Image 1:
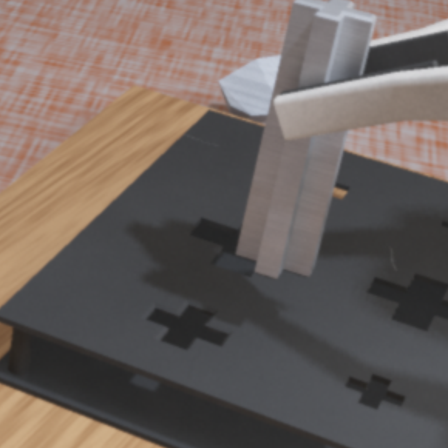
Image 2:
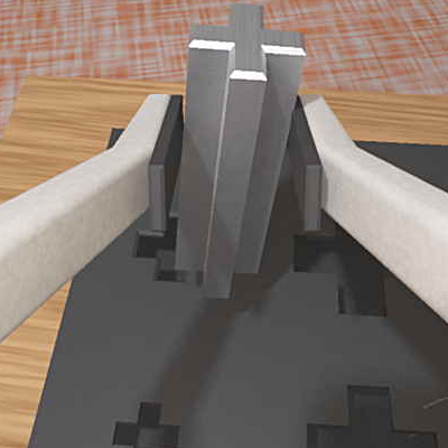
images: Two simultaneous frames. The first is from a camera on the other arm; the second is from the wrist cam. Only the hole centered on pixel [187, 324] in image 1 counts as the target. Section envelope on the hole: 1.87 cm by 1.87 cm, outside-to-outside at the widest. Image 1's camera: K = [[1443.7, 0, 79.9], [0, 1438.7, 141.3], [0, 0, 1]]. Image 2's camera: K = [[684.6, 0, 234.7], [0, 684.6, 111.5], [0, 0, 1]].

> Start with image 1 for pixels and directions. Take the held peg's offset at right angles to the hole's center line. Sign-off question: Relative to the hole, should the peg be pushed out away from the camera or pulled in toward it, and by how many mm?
In toward the camera, 7.8 mm

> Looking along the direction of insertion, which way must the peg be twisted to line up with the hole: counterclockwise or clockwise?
clockwise

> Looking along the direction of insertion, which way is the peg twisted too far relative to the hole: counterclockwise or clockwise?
counterclockwise

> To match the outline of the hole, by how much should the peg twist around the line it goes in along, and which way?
Clockwise, 4°.

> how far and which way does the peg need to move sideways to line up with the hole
16.9 mm left

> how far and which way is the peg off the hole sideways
16.9 mm right

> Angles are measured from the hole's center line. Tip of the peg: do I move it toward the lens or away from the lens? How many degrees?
Away from the lens, 5°
